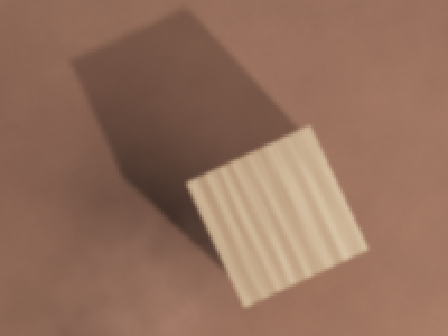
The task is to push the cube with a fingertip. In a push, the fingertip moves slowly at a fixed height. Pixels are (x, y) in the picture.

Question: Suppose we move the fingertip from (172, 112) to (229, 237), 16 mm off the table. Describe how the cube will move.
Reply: It slides, and turns counterclockwise by about 50° (seen from above).
